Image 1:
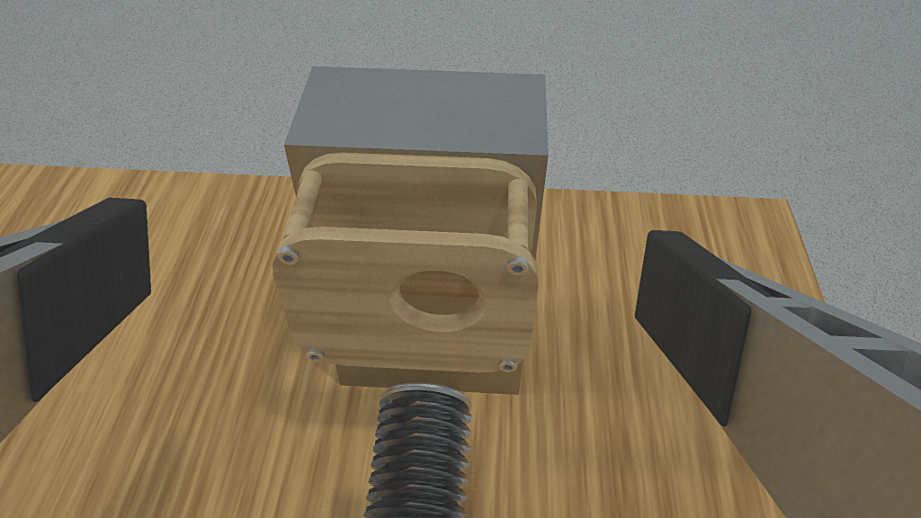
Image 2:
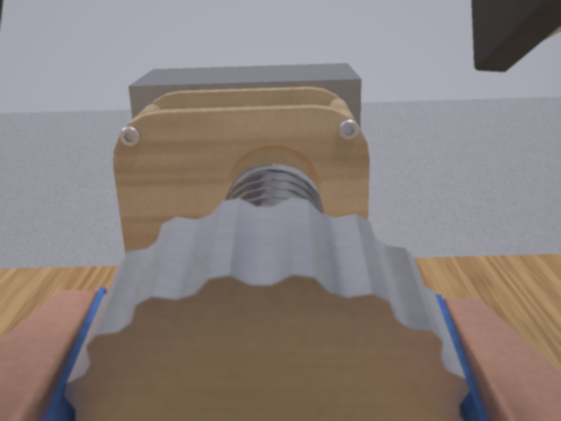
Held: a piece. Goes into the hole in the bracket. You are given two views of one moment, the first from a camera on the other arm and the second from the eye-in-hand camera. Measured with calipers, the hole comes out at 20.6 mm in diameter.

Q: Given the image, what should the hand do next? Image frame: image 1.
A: Swing the piece's back end 9° closer to the camera, pivoting on its tip. Shift the piece 8.4 mm farther from the camera. Then push it straight in.
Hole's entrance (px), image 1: x=438, y=302
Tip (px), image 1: x=426, y=399
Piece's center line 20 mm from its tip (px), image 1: x=416, y=496
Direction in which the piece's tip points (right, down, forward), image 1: [0.07, -0.84, 0.54]
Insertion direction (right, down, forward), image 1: [0.06, -0.74, 0.67]
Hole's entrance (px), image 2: x=274, y=191
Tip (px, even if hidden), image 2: x=273, y=206
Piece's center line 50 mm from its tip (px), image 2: x=268, y=406
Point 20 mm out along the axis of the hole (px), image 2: x=273, y=221
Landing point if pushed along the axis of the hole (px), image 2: x=274, y=160
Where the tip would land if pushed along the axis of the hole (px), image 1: x=439, y=281
